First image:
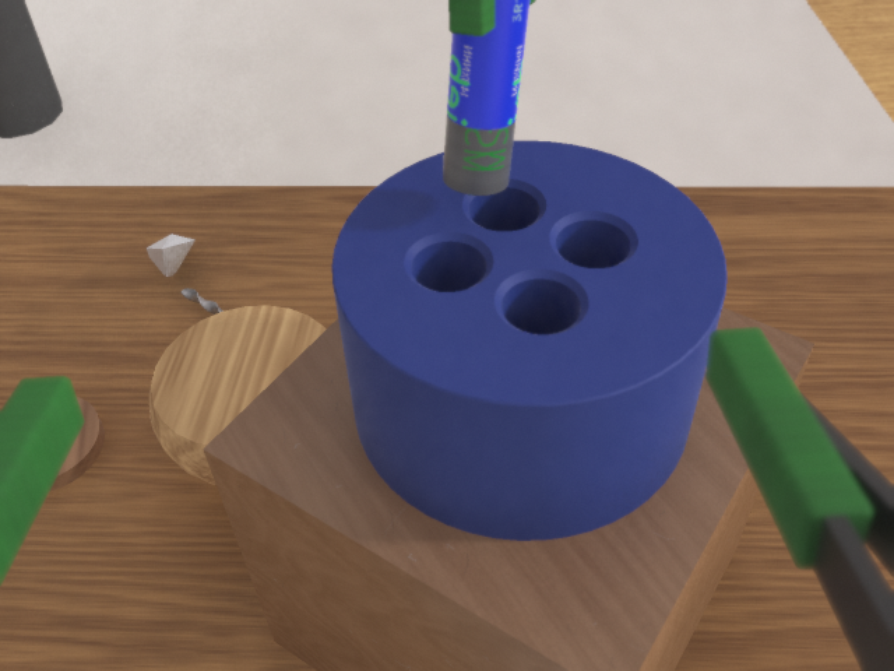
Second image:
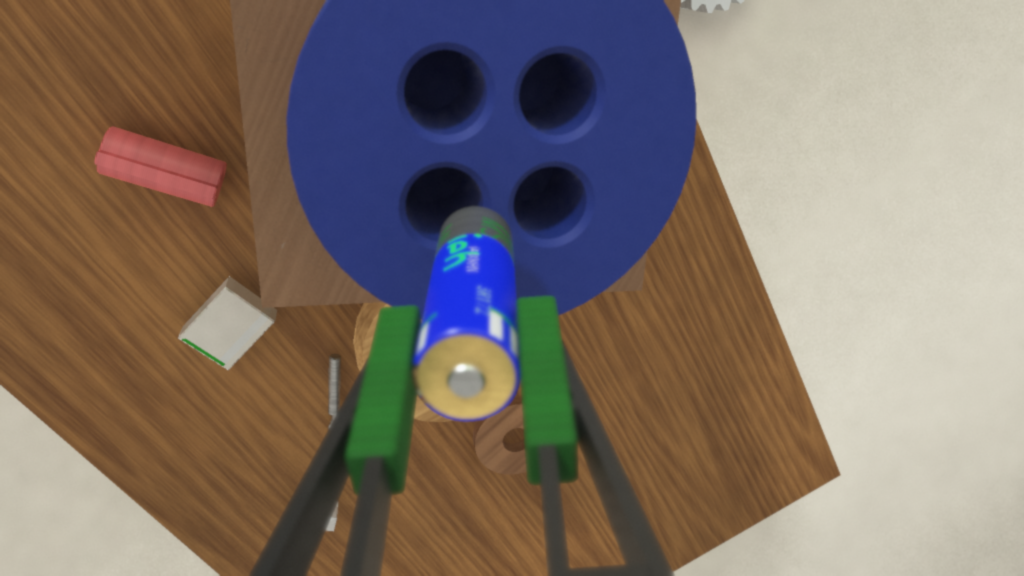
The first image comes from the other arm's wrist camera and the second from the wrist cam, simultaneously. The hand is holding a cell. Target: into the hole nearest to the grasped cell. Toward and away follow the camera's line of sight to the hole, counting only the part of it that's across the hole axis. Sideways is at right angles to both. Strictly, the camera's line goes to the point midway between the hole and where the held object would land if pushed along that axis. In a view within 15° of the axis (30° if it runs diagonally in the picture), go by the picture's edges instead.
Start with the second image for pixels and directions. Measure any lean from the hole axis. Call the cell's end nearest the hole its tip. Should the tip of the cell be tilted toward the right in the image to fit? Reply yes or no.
no
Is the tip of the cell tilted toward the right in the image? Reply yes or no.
yes
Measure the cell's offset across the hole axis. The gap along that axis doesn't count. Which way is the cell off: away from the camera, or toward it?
away
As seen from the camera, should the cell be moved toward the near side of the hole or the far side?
near
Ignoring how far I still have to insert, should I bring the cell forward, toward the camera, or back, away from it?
I should bring it forward.
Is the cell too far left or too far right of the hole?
right
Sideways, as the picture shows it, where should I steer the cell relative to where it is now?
Further left
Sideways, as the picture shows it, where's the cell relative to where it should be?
Too far right
